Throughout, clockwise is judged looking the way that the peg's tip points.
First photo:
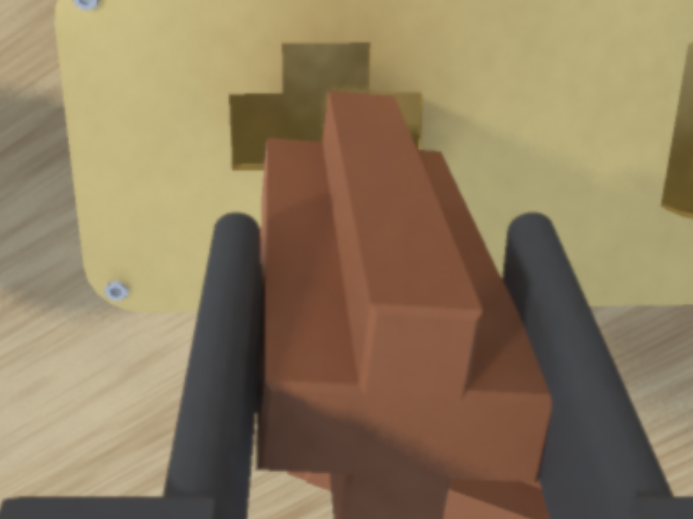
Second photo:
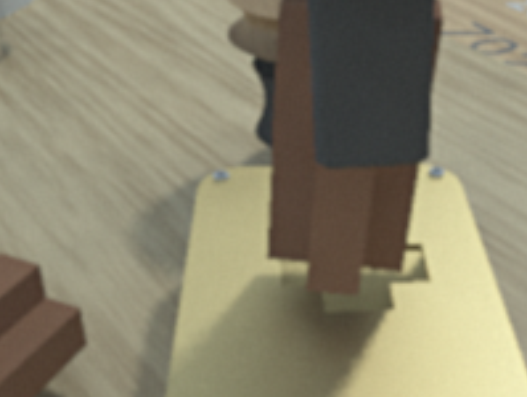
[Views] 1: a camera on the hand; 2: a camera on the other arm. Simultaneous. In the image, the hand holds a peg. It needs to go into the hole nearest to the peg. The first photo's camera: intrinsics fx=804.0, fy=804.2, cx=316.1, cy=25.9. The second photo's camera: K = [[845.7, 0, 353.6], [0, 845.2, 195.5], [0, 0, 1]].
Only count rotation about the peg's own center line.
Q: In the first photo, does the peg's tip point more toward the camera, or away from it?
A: Away

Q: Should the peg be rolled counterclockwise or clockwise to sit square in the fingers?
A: Counterclockwise
